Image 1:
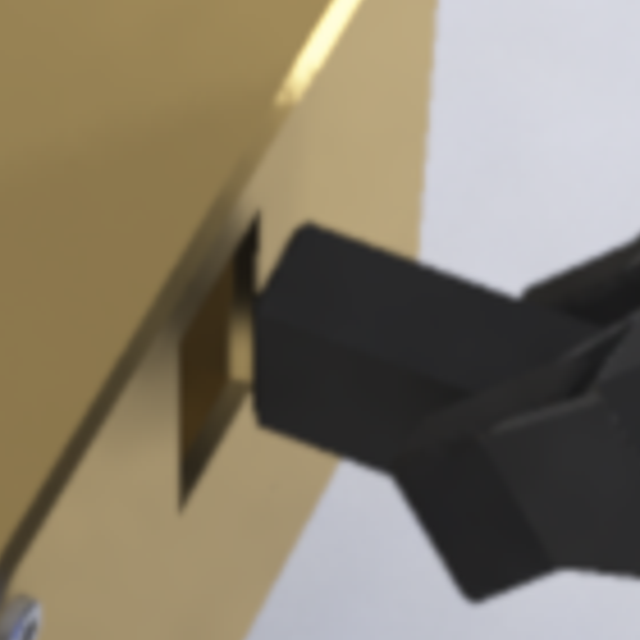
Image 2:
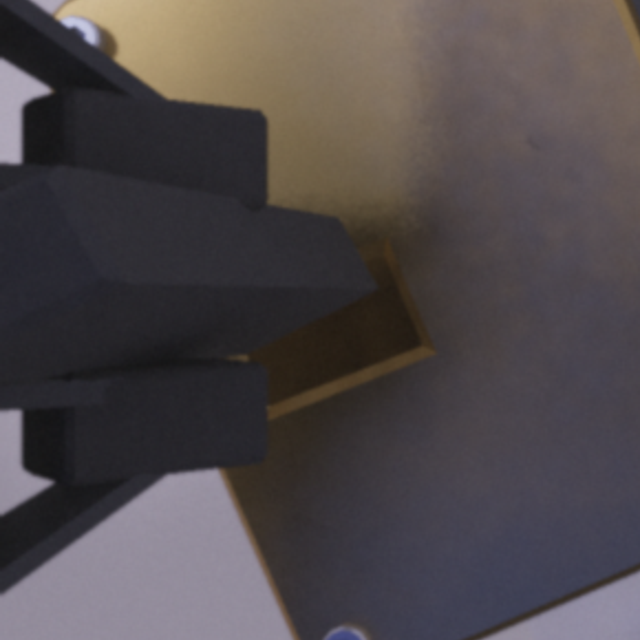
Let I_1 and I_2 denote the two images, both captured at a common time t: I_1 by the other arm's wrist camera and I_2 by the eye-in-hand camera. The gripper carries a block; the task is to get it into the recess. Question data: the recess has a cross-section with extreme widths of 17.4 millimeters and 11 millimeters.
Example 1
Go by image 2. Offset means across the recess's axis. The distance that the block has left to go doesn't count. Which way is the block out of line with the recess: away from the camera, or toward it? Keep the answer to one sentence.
It is out of line away from the camera.
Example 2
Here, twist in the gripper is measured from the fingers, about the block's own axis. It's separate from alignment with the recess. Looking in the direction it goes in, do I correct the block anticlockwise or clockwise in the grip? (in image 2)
clockwise
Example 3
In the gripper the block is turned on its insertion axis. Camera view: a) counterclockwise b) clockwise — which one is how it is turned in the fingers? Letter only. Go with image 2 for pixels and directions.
a
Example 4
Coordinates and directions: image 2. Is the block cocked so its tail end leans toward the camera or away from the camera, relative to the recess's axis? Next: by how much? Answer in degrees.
toward, 1 deg
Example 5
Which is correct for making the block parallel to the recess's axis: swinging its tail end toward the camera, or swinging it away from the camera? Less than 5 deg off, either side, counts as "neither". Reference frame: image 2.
neither
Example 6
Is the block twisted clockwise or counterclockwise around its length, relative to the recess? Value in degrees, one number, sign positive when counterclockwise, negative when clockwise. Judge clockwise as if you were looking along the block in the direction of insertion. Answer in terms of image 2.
6
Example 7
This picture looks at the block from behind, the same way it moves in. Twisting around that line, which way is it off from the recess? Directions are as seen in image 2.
Counterclockwise.
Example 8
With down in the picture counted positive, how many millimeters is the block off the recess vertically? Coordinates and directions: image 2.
-5 mm
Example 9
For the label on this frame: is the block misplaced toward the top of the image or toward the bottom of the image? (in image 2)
Top
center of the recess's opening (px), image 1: [218, 363]
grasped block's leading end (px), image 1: [272, 321]
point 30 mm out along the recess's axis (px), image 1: [610, 506]
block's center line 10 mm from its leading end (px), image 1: [399, 368]
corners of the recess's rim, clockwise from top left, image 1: [252, 231], [248, 384], [186, 493], [187, 341]
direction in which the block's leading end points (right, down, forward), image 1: [-0.91, -0.32, 0.26]
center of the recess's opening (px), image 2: [321, 330]
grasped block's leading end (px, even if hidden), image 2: [295, 285]
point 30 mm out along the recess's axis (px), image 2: [170, 344]
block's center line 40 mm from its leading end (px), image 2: [62, 280]
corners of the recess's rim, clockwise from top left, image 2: [221, 314], [379, 254], [418, 346], [263, 408]
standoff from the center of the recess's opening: 0.002 m
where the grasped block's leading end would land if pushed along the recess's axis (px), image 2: [302, 286]
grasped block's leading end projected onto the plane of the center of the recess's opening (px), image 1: [248, 312]
